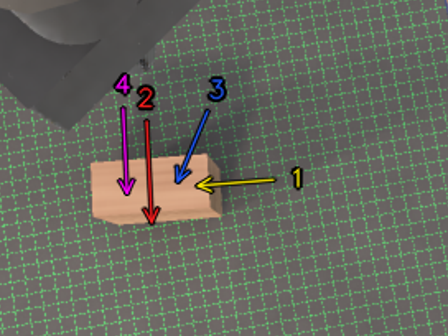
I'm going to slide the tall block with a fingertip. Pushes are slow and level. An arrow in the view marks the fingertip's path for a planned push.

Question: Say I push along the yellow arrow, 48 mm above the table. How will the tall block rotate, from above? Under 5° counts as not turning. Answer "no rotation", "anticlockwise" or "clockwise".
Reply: no rotation
